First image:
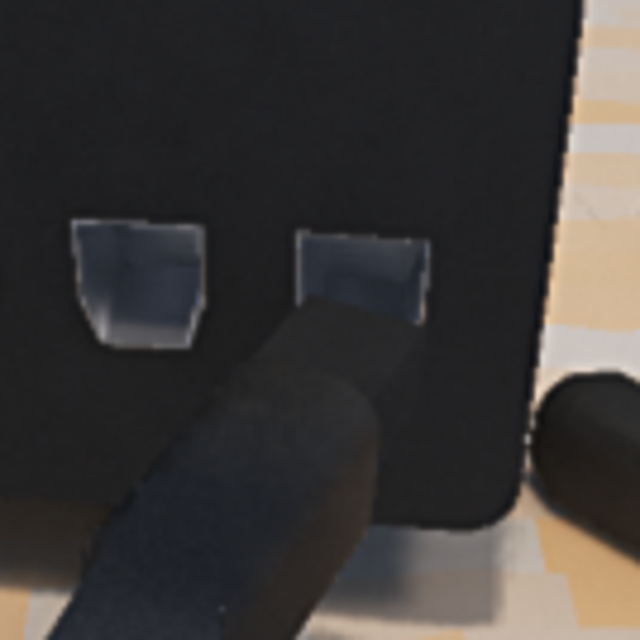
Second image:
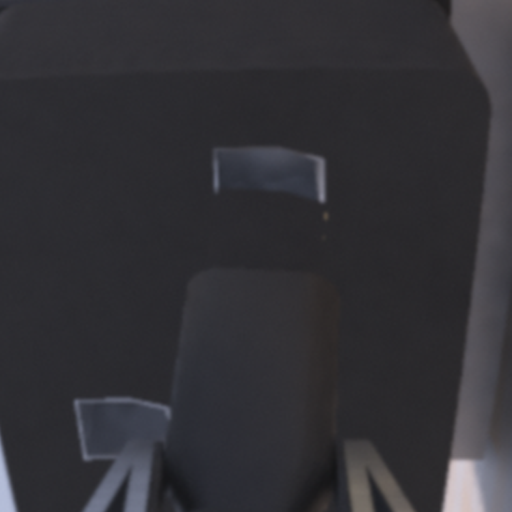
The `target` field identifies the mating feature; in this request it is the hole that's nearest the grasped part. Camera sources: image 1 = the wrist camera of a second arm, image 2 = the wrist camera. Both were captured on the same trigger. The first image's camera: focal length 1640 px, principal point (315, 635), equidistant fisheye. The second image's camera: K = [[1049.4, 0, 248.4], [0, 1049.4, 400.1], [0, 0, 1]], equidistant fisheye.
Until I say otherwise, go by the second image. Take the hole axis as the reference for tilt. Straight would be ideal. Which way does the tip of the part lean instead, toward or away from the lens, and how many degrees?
Toward the lens, 18°
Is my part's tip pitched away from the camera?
No.
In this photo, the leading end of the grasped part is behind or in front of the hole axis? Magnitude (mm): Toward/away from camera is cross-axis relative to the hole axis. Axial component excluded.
In front, 1 mm
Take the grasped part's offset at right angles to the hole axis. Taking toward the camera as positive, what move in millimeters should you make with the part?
-1 mm
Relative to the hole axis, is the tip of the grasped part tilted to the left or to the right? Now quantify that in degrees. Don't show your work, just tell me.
Right, 5°
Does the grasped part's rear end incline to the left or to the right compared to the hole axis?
Left
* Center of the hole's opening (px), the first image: (360, 300)
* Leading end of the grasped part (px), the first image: (362, 371)
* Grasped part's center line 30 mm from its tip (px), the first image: (232, 542)
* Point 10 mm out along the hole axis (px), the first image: (352, 358)
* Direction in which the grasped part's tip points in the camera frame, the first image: [0.40, -0.61, 0.68]
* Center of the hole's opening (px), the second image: (269, 188)
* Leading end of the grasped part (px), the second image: (271, 219)
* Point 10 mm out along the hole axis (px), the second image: (270, 219)
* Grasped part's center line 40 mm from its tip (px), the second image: (248, 467)
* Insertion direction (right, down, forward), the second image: [0.00, -0.62, 0.78]
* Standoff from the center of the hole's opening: 12 mm
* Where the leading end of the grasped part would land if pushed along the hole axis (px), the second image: (269, 181)
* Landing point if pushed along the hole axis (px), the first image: (370, 301)
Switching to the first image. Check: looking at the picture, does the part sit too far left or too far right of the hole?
Too far right
